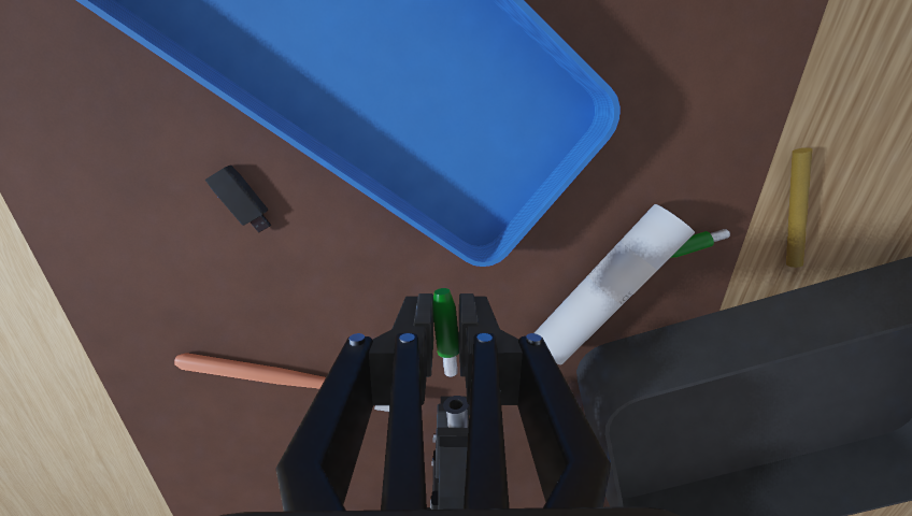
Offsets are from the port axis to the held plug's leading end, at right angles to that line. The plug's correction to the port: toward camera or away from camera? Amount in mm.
Away from camera, 4.0 mm.
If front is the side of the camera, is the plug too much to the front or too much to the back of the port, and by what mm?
Too much to the front, 4.0 mm.
